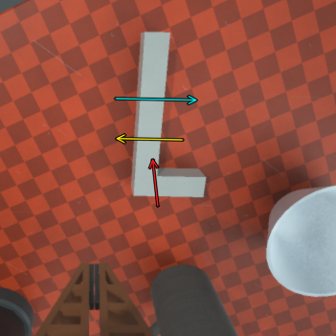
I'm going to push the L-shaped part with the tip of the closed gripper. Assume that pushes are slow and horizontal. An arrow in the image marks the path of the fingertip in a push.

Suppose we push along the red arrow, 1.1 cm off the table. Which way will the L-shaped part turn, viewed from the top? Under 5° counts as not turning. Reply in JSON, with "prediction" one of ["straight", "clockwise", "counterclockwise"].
{"prediction": "straight"}
